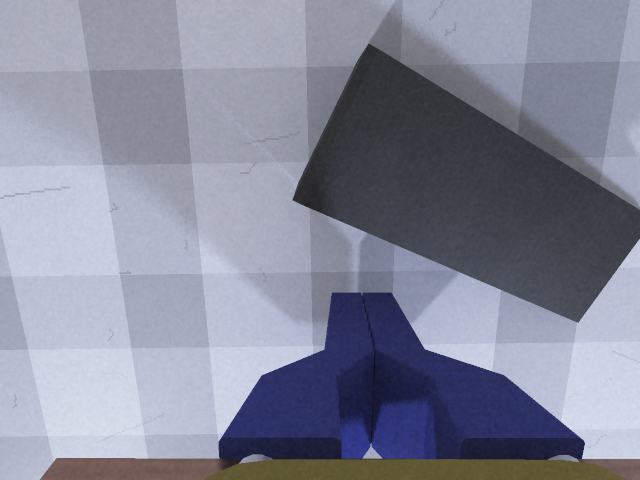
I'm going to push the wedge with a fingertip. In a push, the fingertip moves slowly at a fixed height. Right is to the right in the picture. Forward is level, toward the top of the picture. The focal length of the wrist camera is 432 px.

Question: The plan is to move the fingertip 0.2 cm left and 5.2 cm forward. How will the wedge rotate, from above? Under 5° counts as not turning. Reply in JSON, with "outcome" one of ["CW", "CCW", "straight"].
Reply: {"outcome": "CW"}

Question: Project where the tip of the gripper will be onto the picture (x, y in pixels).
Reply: (356, 114)

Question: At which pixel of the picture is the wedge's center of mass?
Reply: (446, 185)
